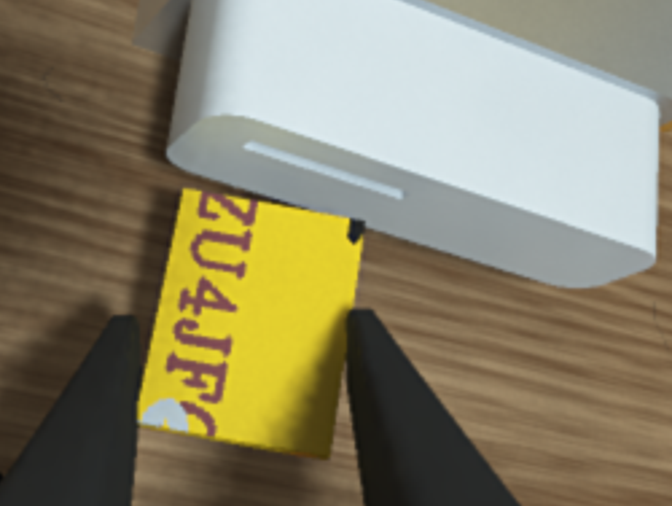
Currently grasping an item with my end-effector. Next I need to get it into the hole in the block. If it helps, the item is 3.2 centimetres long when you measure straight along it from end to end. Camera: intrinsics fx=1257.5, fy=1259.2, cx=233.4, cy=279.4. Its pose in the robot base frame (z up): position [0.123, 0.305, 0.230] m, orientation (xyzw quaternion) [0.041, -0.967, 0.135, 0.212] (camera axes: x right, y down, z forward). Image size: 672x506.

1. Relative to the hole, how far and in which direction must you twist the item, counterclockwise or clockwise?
Twist it 22.6° clockwise.

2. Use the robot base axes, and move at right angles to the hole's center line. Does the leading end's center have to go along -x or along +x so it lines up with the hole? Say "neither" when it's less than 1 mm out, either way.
-x

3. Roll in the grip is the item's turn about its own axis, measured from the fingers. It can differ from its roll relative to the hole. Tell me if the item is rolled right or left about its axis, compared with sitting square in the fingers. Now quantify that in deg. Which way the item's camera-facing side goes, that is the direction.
right, 3.9°

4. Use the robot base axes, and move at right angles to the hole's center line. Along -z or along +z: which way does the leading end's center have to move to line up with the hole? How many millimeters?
+z, 1.3 mm

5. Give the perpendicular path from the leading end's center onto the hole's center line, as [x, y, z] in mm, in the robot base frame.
[-6.6, 0.8, 1.3]

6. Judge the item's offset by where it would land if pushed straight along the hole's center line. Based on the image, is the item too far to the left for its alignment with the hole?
Yes

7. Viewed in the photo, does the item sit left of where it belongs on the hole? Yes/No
Yes

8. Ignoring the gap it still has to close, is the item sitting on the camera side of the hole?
Yes

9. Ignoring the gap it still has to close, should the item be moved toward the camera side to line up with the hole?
No

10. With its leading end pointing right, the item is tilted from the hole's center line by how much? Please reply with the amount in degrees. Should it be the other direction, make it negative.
2.2

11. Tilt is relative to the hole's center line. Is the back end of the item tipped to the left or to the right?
left

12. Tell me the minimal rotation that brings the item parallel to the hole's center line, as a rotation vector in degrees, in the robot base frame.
[-2, 0, 3]

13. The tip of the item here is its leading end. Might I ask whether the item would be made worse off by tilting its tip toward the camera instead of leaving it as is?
No

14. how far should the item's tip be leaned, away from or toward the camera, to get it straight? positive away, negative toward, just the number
-3.3°
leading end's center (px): (274, 207)
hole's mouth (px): (328, 170)
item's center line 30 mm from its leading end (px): (234, 425)
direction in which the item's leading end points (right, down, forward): [0.17, -0.91, 0.38]
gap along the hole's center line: 6.8 mm
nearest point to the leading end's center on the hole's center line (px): (323, 218)
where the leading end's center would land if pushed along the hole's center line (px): (280, 159)
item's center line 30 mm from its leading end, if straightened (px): (244, 430)
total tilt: 4.0°
